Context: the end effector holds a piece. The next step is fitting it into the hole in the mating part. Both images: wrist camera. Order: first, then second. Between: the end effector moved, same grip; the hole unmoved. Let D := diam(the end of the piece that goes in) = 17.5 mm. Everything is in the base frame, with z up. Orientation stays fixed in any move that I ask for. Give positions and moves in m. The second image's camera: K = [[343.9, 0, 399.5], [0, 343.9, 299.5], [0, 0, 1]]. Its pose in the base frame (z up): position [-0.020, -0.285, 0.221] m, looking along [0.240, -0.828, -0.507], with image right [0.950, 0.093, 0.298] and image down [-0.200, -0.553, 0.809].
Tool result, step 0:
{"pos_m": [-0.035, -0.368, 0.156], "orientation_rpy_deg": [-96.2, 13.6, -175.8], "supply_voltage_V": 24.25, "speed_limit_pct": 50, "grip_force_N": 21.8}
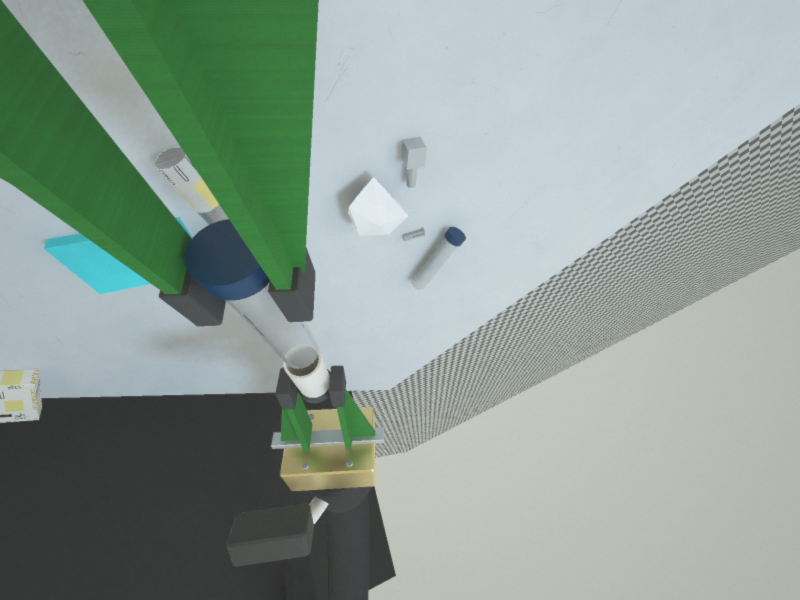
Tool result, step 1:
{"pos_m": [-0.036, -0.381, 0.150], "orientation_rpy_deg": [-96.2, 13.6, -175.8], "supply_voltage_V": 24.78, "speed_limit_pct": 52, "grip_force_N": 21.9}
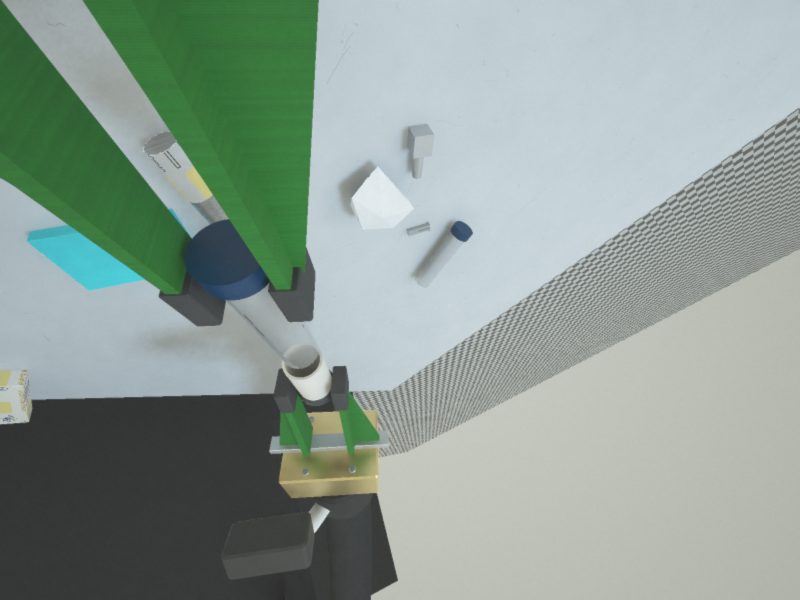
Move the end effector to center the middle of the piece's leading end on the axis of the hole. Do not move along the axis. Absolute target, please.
[-0.038, -0.381, 0.150]
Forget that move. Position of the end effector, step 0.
[-0.035, -0.368, 0.156]
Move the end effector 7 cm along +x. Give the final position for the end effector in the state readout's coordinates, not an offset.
[0.034, -0.381, 0.150]
